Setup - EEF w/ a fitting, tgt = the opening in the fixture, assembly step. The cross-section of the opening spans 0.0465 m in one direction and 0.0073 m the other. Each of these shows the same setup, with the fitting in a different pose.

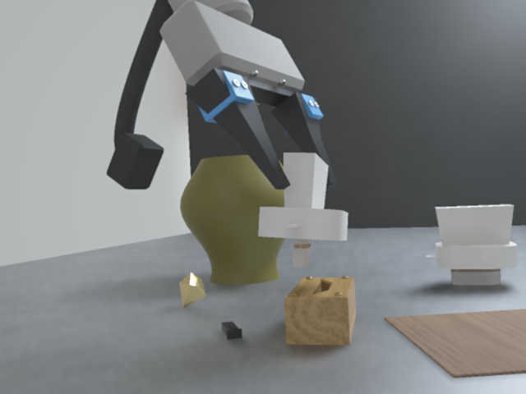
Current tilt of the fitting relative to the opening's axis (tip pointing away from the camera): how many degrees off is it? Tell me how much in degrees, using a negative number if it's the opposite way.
-4
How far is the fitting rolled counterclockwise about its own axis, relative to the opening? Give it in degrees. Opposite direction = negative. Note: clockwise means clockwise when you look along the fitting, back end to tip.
-2
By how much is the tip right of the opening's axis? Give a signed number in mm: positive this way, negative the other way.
-11.3
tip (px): (302, 265)
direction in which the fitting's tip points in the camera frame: [-0.05, 1.00, -0.05]

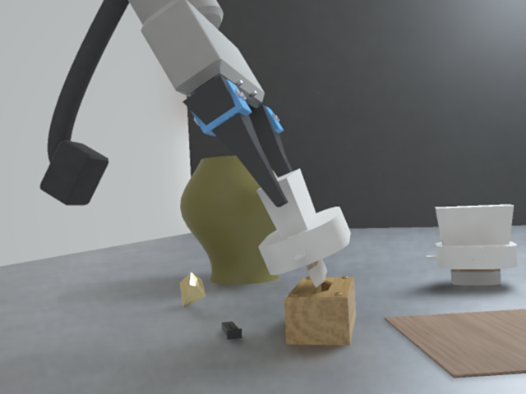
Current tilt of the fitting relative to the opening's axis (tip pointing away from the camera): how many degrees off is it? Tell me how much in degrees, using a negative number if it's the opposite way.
5
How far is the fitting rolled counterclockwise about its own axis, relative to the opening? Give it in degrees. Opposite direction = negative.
0
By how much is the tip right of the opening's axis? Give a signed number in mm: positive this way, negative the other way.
-0.2
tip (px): (322, 277)
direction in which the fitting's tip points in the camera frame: [0.40, 0.92, 0.05]

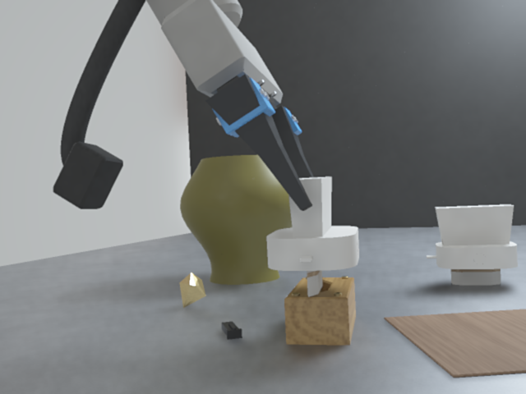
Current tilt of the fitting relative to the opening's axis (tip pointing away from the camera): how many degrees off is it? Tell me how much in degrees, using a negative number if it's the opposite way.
2
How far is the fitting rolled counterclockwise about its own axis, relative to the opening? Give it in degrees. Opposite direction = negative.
0
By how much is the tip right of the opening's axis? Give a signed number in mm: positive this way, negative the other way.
-3.8
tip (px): (316, 289)
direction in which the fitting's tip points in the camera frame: [0.05, 1.00, 0.04]

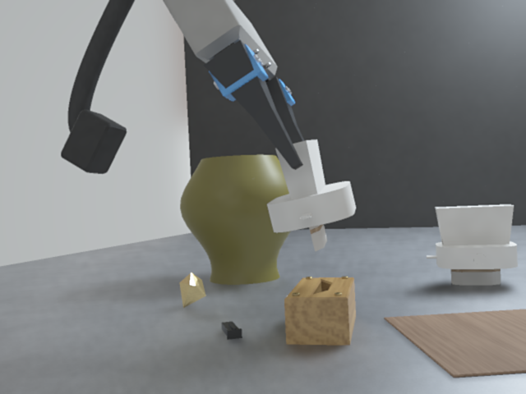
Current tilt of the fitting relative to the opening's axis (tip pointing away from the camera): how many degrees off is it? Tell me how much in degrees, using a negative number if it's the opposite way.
4
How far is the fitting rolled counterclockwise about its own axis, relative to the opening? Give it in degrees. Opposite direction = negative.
0
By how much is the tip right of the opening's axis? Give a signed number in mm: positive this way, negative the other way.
0.6
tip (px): (322, 244)
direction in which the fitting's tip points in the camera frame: [0.24, 0.97, 0.07]

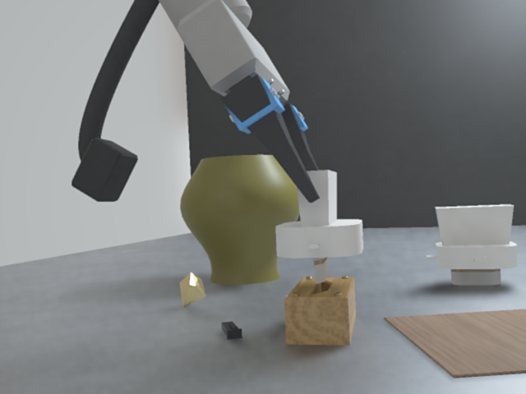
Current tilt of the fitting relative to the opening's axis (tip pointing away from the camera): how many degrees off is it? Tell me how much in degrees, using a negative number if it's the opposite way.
0
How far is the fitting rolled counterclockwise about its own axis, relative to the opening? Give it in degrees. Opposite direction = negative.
0
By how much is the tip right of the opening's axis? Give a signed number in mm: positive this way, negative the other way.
0.0
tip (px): (322, 278)
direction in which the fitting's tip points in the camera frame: [0.05, 1.00, 0.01]

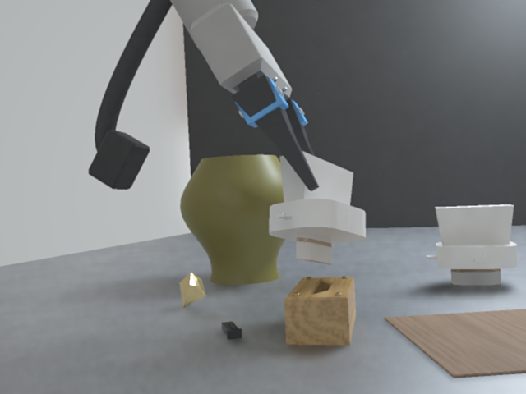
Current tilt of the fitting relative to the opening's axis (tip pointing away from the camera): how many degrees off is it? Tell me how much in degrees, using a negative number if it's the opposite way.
-15
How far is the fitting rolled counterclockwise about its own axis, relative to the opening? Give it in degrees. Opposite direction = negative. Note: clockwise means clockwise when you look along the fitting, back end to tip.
-29
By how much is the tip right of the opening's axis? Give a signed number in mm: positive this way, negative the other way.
-2.5
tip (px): (317, 261)
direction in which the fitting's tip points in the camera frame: [-0.03, 0.97, -0.24]

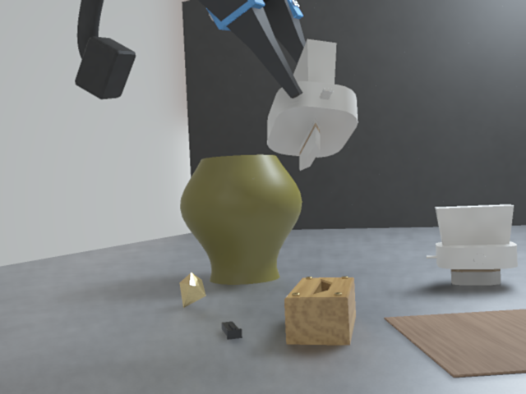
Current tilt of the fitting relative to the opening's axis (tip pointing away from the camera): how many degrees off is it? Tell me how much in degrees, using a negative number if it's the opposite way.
-24
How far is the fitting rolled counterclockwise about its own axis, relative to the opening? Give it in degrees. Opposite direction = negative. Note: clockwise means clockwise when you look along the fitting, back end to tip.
23
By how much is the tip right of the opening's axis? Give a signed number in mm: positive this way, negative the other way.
-3.4
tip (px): (311, 158)
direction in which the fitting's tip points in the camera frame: [-0.02, 0.92, -0.39]
